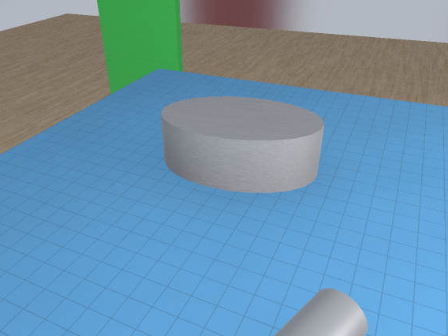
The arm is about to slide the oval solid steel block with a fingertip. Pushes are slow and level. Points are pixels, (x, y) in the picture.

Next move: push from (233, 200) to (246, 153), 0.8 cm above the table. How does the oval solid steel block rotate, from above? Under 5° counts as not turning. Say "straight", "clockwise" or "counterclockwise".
counterclockwise
